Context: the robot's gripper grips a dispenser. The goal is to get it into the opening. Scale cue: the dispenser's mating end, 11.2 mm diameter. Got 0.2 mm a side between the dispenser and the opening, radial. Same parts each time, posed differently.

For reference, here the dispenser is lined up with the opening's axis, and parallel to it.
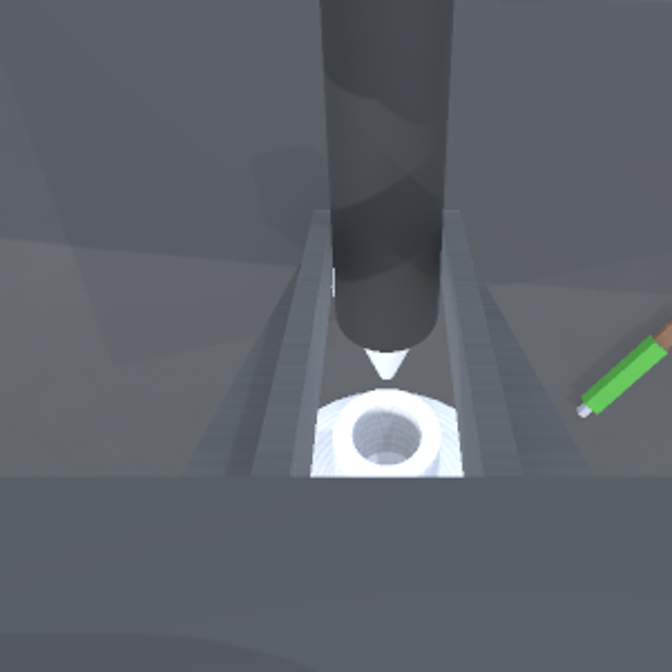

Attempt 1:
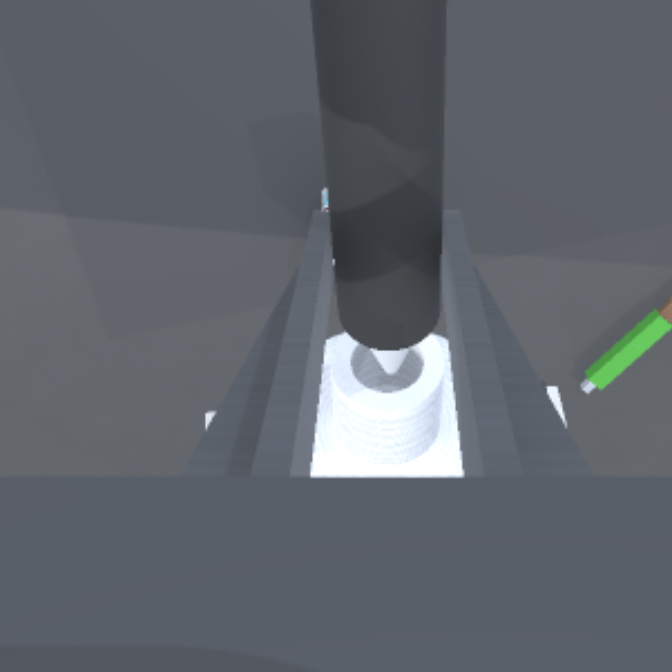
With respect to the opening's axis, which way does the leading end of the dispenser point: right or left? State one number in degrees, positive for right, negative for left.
1

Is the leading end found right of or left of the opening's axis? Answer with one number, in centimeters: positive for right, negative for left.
0.06

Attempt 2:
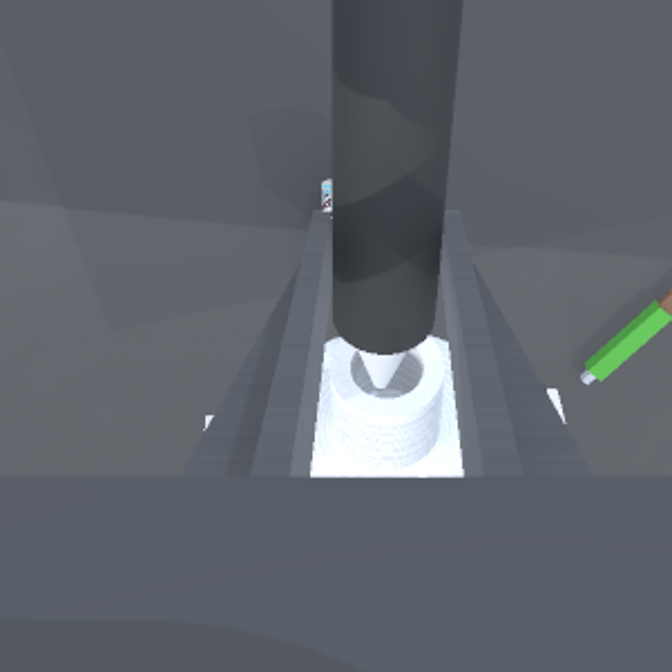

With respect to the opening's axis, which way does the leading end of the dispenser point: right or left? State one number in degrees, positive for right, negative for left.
-2

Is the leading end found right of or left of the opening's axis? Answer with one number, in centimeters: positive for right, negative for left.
-0.10

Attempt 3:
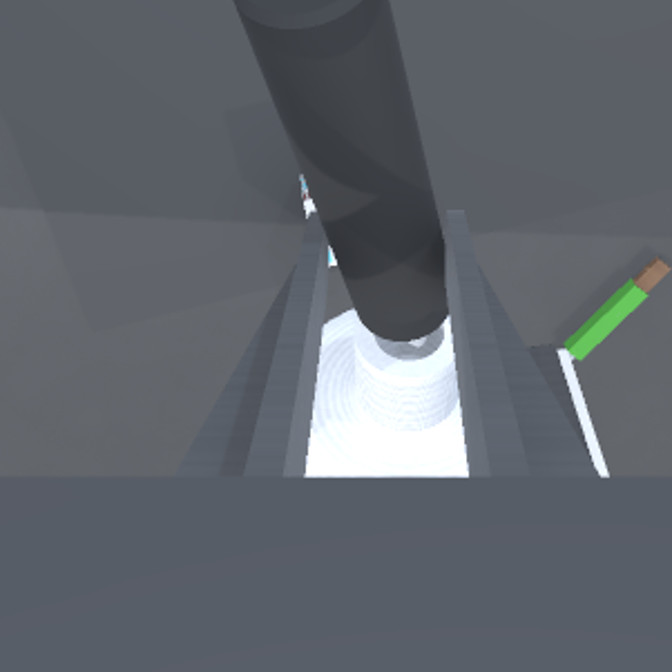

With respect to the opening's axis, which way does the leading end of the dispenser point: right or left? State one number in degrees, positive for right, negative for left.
8

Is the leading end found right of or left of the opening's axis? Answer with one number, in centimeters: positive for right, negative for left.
0.15

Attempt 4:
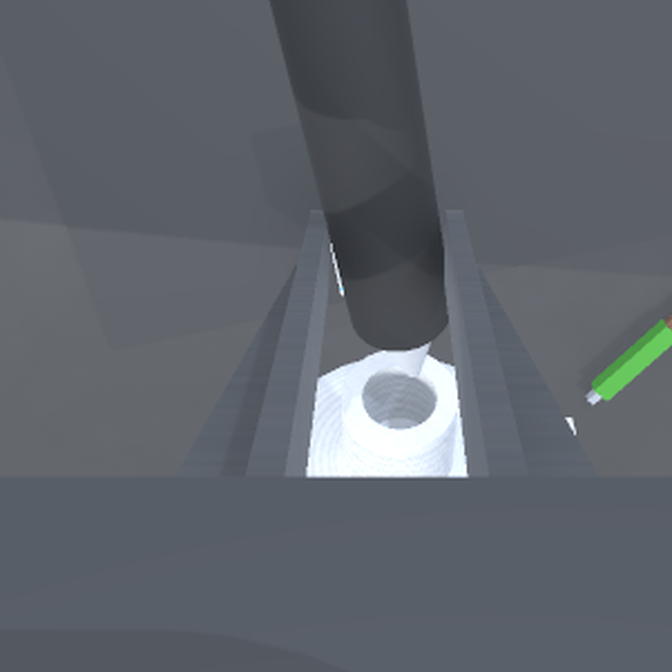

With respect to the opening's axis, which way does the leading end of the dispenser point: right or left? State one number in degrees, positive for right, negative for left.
7

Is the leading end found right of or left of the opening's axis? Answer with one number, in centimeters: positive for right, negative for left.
0.21

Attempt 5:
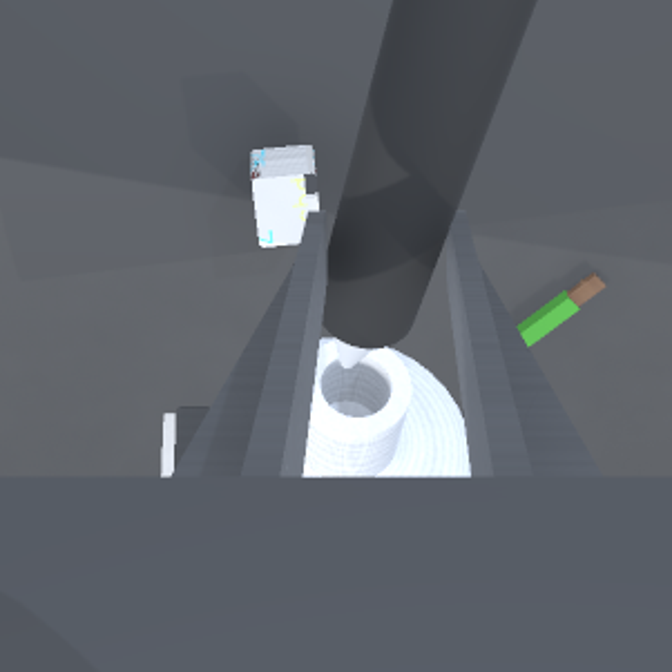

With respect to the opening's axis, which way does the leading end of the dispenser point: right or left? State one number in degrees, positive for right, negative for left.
-4

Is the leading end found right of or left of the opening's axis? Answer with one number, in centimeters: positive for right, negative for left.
-0.21

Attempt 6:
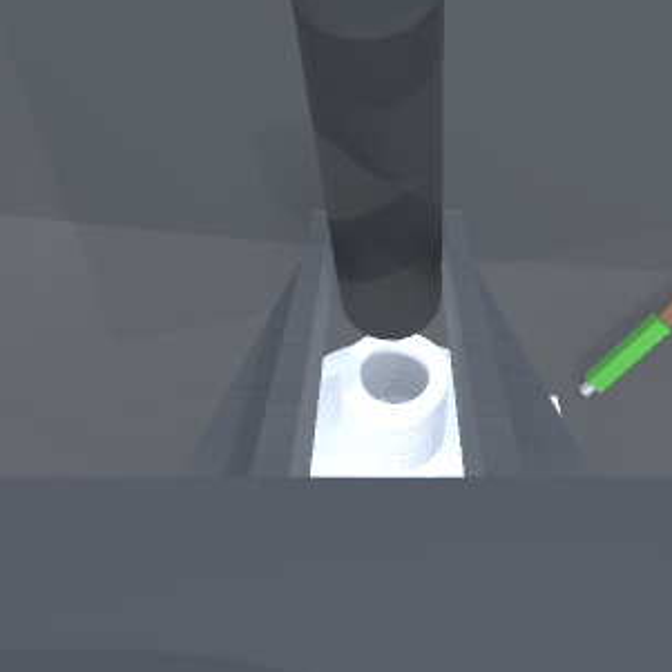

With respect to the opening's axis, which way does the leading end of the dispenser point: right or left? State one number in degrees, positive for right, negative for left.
2

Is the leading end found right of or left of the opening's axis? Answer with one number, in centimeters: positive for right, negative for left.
-0.01
